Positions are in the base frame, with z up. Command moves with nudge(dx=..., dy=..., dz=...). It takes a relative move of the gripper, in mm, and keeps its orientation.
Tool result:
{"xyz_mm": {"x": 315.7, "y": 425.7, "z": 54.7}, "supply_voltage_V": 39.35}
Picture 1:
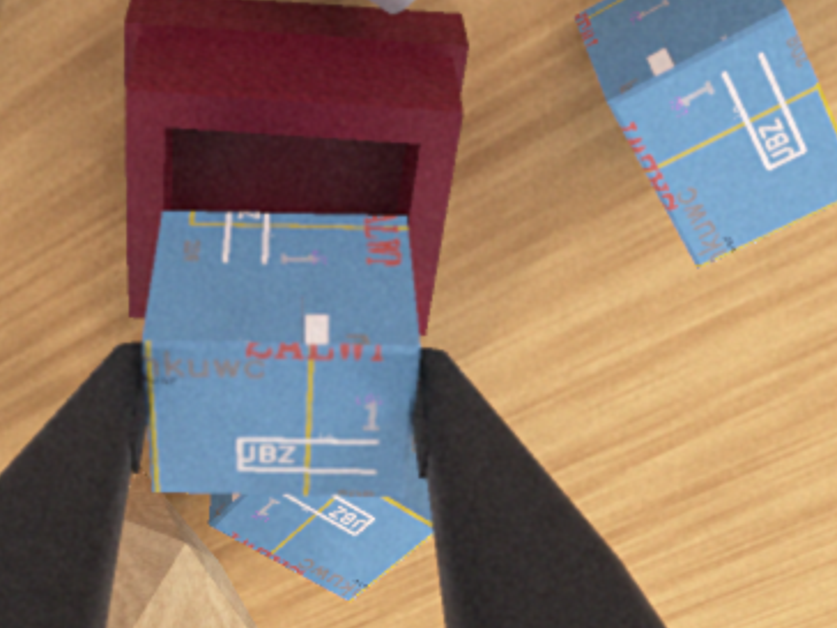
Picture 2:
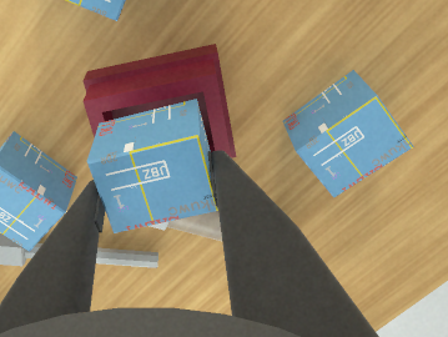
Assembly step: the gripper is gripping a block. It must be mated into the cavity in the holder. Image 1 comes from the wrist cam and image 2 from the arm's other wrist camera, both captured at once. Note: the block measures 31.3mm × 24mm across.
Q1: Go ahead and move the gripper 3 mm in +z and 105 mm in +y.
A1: nudge(dx=0.0, dy=105.0, dz=3.0)

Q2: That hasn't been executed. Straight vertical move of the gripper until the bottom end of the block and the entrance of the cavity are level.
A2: nudge(dx=0.0, dy=0.0, dz=-11.3)
